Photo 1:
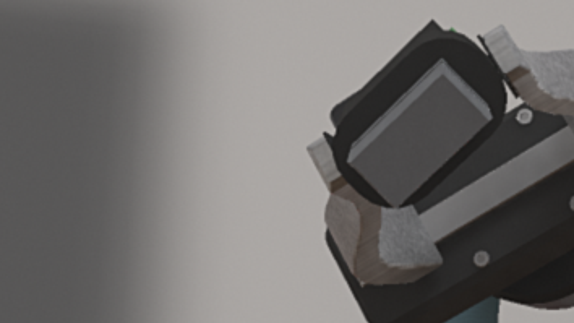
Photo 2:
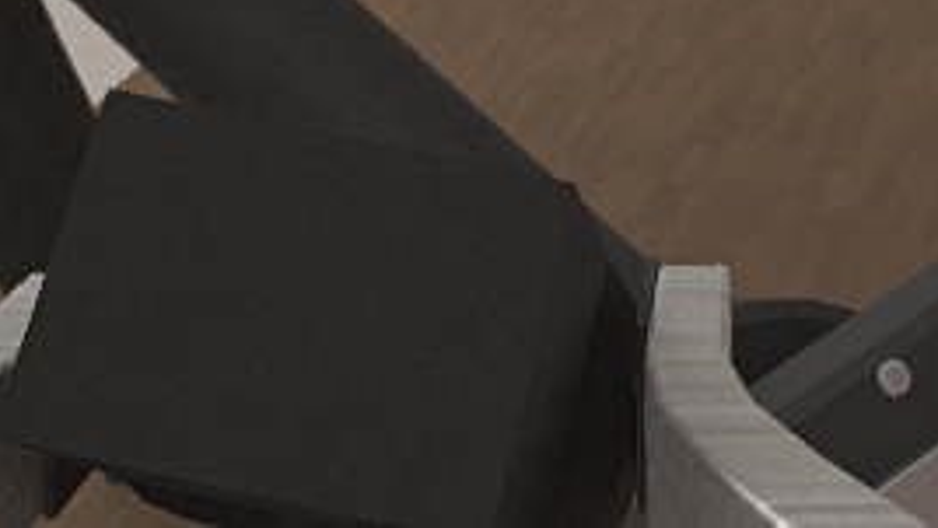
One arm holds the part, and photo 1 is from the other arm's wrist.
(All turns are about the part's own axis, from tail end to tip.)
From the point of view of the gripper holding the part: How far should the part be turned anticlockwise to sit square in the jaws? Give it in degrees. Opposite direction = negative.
12
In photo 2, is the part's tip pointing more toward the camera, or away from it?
Away
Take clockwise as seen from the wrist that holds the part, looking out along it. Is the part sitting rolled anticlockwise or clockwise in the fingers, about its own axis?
Clockwise
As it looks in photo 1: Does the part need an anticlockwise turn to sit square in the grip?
No
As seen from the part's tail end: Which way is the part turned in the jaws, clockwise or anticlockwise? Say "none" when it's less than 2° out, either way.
Clockwise
